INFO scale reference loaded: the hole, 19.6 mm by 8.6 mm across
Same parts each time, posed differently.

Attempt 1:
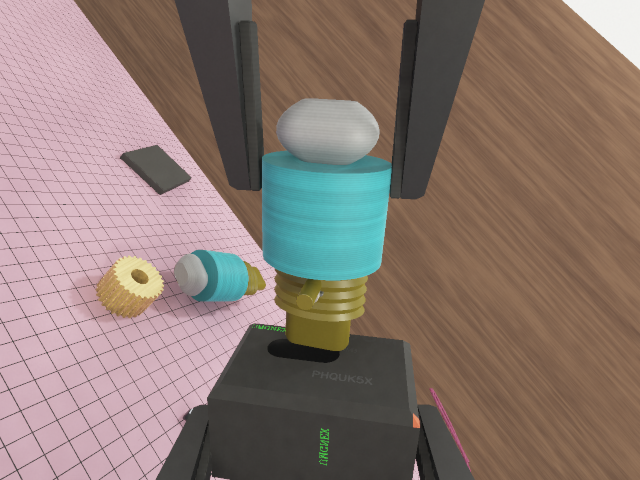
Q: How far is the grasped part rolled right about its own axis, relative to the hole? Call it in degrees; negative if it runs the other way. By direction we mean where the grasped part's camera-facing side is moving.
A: -5
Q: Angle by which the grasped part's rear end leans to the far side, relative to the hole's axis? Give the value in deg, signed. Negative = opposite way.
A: -3
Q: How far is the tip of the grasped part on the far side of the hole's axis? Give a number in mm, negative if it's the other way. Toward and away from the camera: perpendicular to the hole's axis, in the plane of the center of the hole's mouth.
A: +3
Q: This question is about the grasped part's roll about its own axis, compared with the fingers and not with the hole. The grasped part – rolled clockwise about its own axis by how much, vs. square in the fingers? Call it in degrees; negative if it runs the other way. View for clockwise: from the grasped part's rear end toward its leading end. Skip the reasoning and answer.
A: +5
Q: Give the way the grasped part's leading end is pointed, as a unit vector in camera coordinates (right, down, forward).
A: [-0.04, 0.93, 0.37]

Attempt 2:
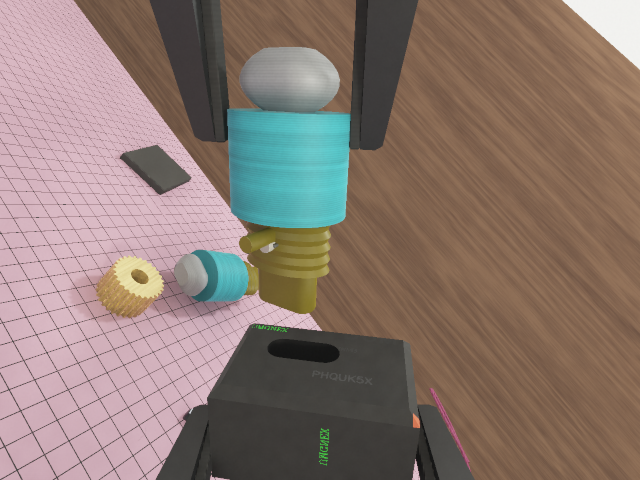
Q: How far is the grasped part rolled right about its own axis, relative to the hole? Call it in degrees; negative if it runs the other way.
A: -24
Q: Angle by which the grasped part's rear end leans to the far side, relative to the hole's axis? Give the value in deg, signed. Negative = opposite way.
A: 0
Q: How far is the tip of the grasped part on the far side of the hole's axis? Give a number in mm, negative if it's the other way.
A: +6
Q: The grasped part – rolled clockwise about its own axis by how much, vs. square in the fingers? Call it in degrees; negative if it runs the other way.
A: +24
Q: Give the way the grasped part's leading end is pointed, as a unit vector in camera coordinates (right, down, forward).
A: [-0.03, 0.95, 0.33]

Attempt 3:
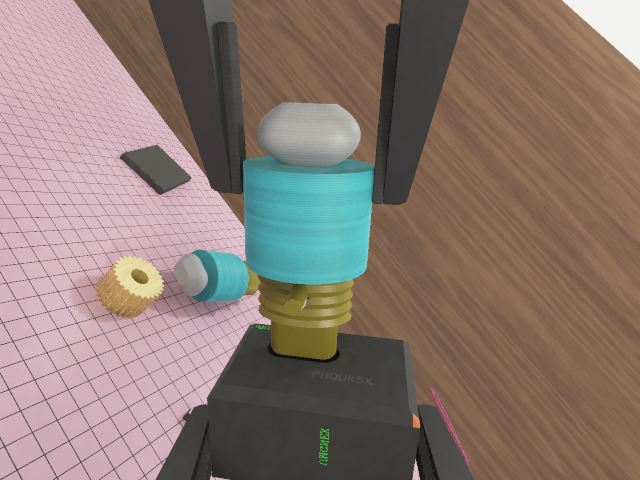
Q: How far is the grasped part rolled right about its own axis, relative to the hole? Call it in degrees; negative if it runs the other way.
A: 0
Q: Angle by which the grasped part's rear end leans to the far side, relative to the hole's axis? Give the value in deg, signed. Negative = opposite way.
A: 0
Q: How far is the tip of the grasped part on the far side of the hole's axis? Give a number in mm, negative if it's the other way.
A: 0
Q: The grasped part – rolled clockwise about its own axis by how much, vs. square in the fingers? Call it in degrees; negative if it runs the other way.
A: 0
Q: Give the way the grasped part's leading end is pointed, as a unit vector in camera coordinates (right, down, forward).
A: [-0.03, 0.95, 0.33]

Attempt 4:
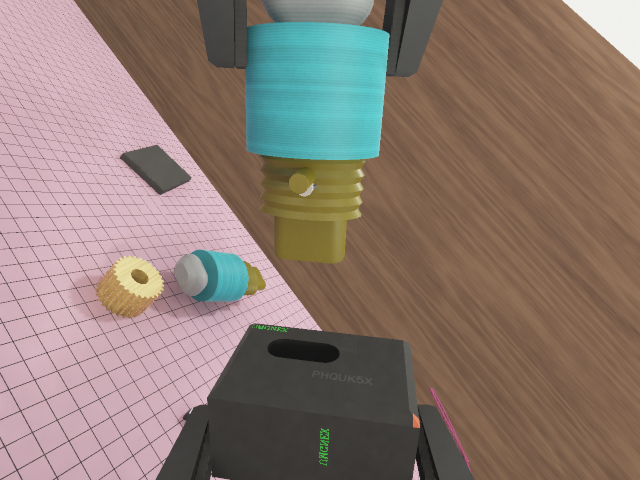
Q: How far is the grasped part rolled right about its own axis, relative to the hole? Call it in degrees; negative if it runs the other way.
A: 0
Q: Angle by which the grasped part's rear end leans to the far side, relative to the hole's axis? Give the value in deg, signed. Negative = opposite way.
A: 0
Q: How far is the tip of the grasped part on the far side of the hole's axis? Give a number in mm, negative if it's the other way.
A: 0
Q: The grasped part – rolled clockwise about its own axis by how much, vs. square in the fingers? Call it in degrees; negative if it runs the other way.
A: +23
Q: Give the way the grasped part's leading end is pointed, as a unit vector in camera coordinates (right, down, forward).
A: [-0.04, 0.95, 0.32]

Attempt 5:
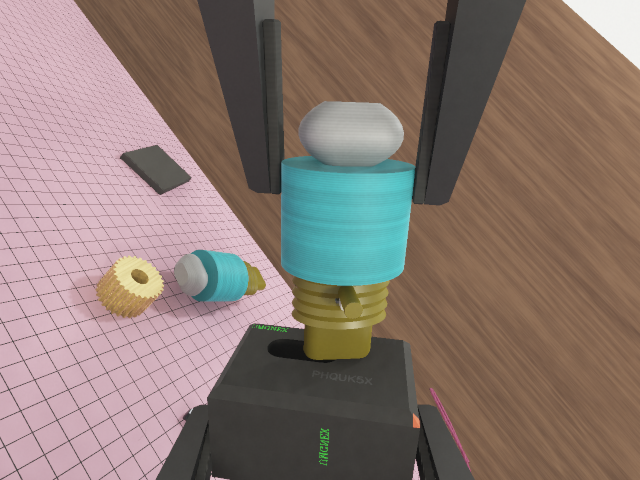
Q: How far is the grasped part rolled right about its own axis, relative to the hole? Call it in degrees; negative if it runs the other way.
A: +15
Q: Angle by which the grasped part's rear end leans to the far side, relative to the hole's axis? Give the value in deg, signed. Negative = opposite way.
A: 0
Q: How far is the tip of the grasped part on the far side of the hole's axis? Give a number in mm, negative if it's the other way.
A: -1
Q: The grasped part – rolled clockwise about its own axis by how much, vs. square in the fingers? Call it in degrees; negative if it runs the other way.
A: -15
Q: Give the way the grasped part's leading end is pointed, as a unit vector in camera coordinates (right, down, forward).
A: [-0.03, 0.95, 0.33]

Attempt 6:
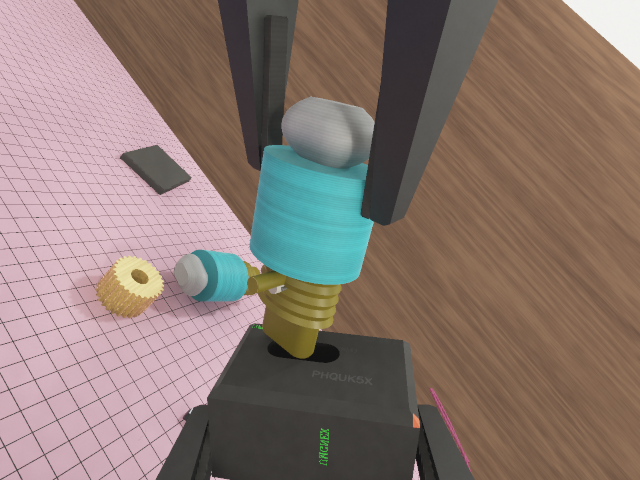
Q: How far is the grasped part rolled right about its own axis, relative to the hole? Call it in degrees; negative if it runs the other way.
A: -34
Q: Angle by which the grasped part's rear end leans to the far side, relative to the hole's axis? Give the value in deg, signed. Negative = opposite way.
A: -2
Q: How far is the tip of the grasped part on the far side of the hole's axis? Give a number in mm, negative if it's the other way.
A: +3
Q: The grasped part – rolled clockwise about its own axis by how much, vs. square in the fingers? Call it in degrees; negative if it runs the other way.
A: 0
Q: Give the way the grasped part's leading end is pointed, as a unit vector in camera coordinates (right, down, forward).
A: [-0.20, 0.92, 0.35]
